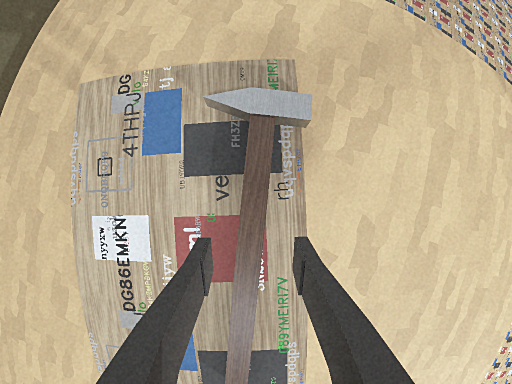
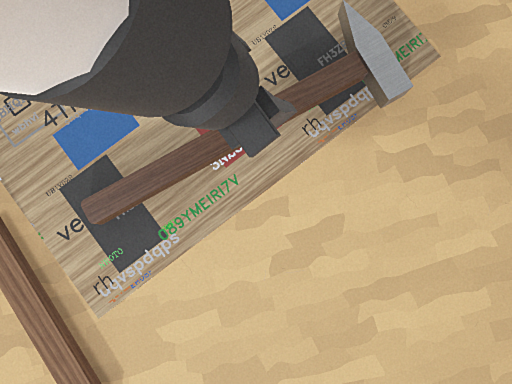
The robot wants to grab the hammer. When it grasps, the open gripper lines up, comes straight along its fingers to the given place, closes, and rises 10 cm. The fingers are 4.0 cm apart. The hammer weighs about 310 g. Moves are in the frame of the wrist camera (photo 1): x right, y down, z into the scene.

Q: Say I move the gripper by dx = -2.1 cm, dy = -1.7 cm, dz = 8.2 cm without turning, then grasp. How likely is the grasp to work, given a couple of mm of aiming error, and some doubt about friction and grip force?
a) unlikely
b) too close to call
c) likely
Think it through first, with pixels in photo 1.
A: Open fingertips: (202, 209) and (252, 209)
Their height above the table: 0.7 cm
Way in: a finger hits the hammer at (261, 227).
Answer: a

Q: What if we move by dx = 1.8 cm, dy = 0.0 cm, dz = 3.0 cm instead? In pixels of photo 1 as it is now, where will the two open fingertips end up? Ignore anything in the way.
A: (249, 243) and (315, 241)

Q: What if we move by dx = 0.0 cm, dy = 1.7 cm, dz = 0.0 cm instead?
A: (213, 287) and (292, 286)

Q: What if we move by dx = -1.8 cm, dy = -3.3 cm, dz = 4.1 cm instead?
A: (193, 188) and (255, 187)

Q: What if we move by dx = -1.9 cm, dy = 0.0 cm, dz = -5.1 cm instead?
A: (132, 286) and (255, 292)

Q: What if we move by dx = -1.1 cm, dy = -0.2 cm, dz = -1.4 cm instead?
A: (184, 257) and (274, 257)

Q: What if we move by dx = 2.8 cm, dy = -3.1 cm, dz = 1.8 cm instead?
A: (267, 191) and (337, 191)

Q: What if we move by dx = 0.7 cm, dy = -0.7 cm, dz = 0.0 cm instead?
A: (225, 240) and (307, 239)
